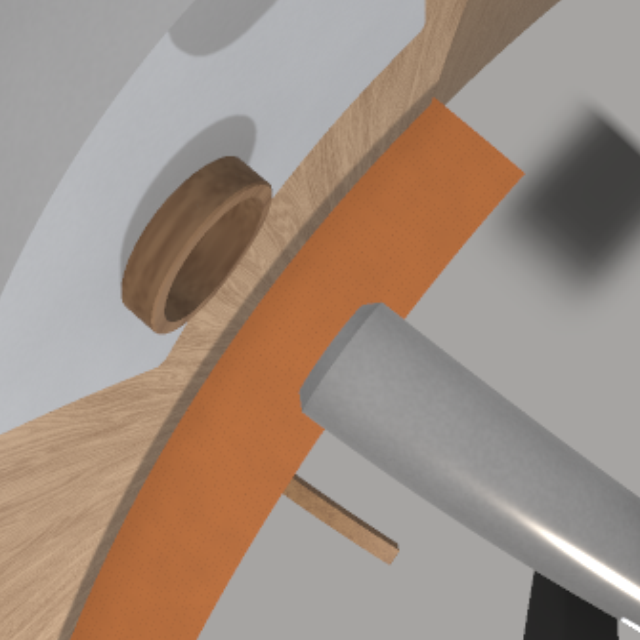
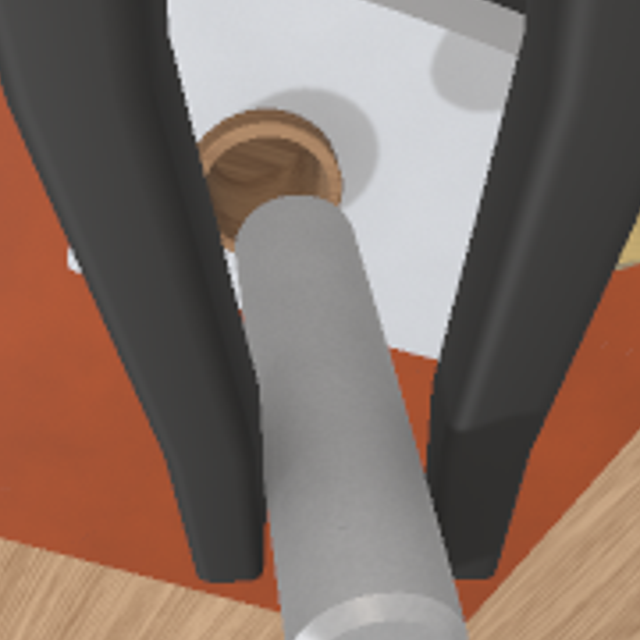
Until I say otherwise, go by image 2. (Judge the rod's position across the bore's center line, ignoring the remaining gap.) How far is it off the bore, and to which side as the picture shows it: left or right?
3.2 mm to the right

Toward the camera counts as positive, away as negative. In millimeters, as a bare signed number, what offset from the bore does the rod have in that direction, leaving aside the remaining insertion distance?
2.5

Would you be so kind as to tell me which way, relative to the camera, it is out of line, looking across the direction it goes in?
Toward the camera

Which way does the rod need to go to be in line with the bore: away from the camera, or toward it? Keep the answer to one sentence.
It needs to go away from the camera.
